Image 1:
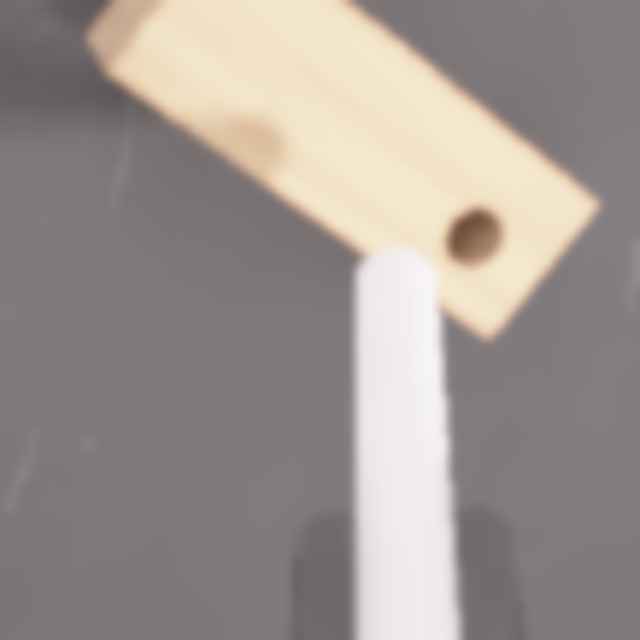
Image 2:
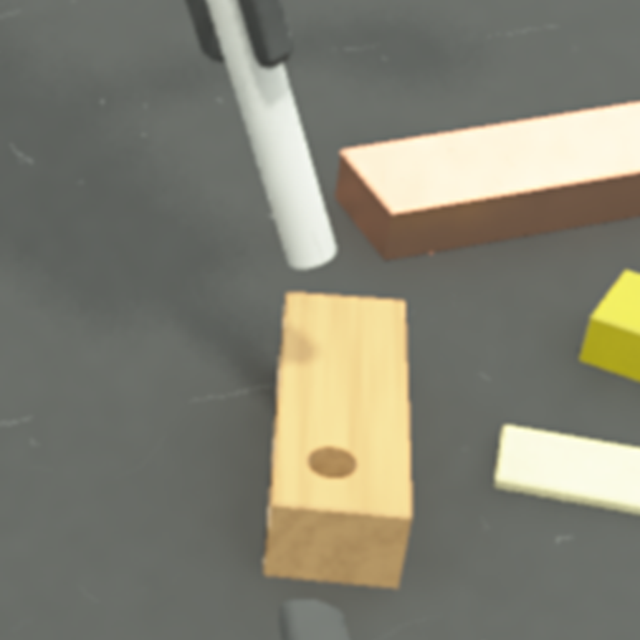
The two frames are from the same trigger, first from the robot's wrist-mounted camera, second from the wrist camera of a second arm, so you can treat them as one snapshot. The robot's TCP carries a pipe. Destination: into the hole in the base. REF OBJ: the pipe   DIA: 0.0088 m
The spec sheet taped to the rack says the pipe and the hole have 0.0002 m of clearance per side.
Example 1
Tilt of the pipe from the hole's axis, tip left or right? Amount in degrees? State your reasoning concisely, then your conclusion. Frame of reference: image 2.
Tip at (311, 255)
30 mm back along its center line: (267, 108)
If it were straight, that would be at (328, 107)
The difference has a component of 61.0 px left
At about 5.88 px/mm, that's 61.0 / 5.88 = 10.4 mm
Its rear end leans asin(10.4 / 30) = 20° that way, so its tip points right
Final answer: 20° right
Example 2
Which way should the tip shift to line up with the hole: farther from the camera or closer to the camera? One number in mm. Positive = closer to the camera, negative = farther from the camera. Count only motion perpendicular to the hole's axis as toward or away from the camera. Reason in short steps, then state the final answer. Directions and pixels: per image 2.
Image 2: tip at (311, 255), hole at (332, 462)
Image 1: tip at (395, 281), hole at (474, 238)
Let g be the gap along the axis, d the offset away from image 2's camera, and s the offset to the right in image 2
s ≈ -8.4 mm
In image 2 it looks 37.4 mm out along the axis: 0.75 g + 0.66 d + 0.01 s = 37.4
In image 1 it looks -3.0 mm out along the axis: 0.49 g - 0.87 d - 0.06 s = -3.0
Solving: g = 31.0 mm, d = 21.5 mm
Final answer: 21.5
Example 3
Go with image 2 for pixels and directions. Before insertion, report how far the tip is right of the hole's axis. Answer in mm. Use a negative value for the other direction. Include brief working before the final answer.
Tip at (311, 255), hole at (332, 462)
Gap along the axis ≈ 30.9 mm
Pushed straight in, it lands at (296, 386)
Its miss has a component of 44.5 px left
Scale that way ≈ 5.28 px/mm
Offset = 44.5 / 5.28 = 8.4 mm
Final answer: -8.4
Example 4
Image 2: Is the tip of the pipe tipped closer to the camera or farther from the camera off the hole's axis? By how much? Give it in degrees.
4° closer
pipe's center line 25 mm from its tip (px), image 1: (400, 422)
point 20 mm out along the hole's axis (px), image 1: (529, 292)
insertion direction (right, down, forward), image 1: [-0.32, -0.42, 0.85]
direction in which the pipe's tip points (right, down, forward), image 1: [-0.03, -0.62, 0.79]
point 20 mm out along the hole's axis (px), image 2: (344, 378)
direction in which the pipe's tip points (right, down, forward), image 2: [0.35, 0.78, 0.52]
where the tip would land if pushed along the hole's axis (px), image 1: (324, 194)
